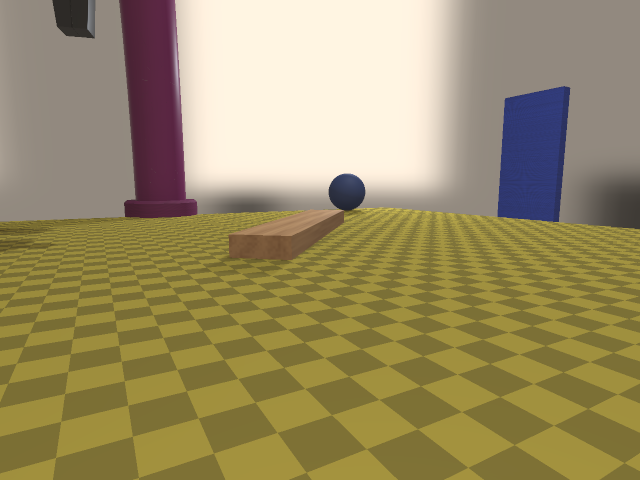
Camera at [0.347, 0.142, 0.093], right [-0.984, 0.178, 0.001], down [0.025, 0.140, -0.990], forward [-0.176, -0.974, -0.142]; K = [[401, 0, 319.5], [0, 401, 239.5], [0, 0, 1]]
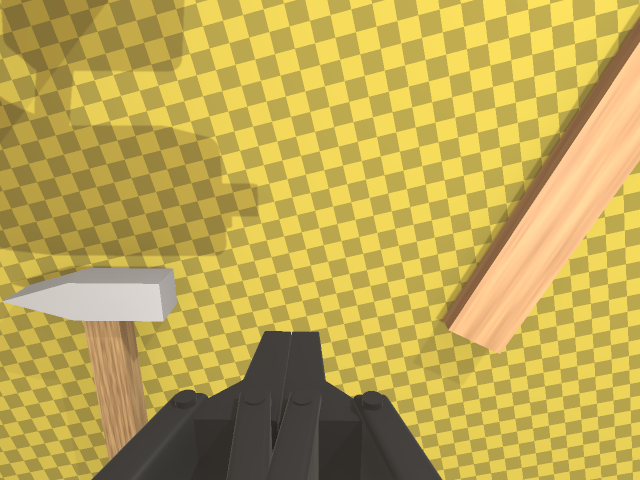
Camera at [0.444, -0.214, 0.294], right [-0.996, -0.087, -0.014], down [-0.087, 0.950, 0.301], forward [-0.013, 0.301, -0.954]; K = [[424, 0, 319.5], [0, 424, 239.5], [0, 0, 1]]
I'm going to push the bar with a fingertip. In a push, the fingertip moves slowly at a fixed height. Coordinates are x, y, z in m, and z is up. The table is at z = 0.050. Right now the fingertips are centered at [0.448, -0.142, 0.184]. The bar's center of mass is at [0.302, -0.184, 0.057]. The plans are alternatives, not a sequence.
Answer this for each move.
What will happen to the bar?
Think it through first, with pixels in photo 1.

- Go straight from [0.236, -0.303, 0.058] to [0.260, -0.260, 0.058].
Center of mass: [303, 226]
Path: [346, 213] to [333, 216]
The line of the push goes through the center of mass.
That leaves almost no lever to turn it.
Answer: It slides along with almost no turn.

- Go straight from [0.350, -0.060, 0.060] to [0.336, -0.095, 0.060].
Center of mass: [303, 226]
Path: [242, 249] to [267, 239]
The line of the push goes through the center of mass.
That leaves almost no lever to turn it.
Answer: It slides along with almost no turn.
